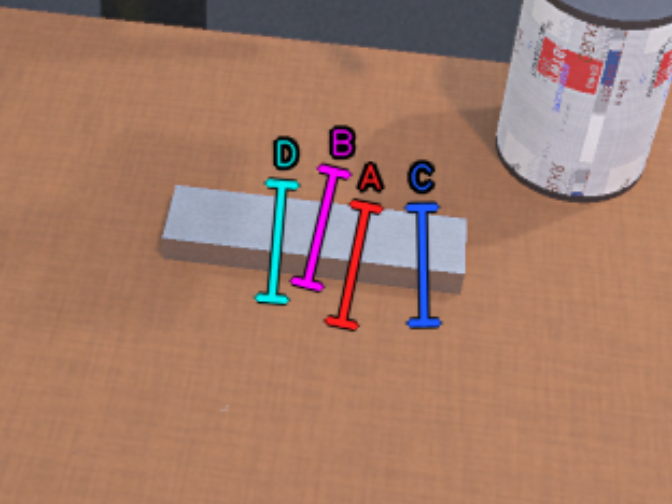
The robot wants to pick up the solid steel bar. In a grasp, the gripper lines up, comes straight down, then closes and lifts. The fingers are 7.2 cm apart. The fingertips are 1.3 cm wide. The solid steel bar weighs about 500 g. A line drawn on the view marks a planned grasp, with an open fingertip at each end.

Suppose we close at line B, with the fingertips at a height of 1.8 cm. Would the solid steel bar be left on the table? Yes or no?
Yes
